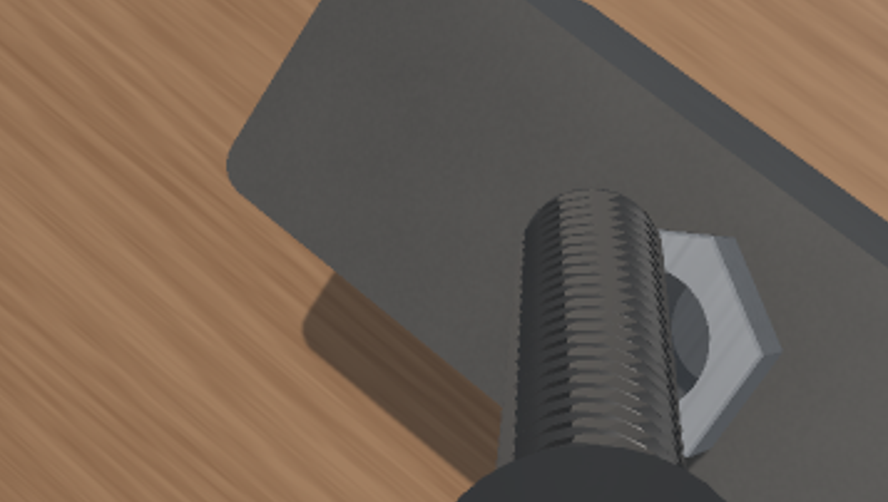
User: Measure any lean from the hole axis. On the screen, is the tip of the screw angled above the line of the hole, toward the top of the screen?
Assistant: Yes
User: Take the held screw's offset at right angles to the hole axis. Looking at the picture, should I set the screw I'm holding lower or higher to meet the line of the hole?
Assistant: lower
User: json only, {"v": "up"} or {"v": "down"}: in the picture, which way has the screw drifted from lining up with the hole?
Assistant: {"v": "up"}
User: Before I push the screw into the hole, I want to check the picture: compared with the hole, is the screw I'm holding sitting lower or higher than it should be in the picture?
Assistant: higher
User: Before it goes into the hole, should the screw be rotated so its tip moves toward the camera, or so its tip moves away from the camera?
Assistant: It should be rotated so its tip moves toward the camera.
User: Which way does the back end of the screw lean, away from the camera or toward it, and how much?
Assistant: Toward the camera, 18 degrees.
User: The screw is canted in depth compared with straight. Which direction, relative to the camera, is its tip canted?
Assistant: Away from the camera
